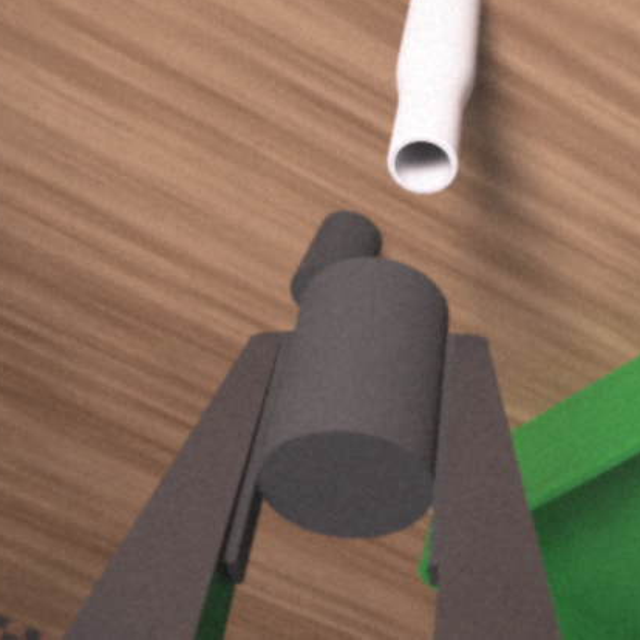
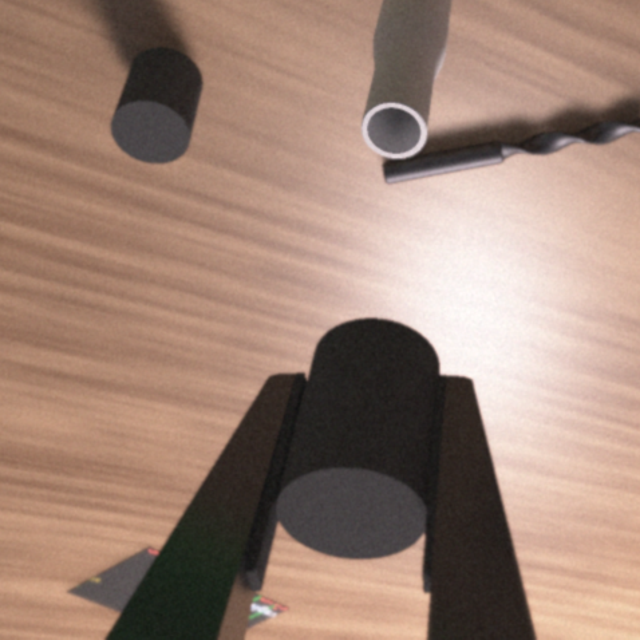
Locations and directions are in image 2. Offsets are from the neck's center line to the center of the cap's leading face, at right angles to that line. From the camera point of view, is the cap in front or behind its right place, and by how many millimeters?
Behind, 8 mm
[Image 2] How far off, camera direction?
8 mm too far from the camera.
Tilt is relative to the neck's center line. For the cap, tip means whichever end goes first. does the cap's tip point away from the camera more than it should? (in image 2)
yes
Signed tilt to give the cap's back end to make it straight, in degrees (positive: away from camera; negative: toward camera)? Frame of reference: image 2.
+3°
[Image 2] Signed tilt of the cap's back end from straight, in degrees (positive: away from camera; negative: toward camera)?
-3°
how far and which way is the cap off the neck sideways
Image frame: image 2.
3 mm right
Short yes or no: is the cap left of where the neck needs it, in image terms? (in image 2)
No
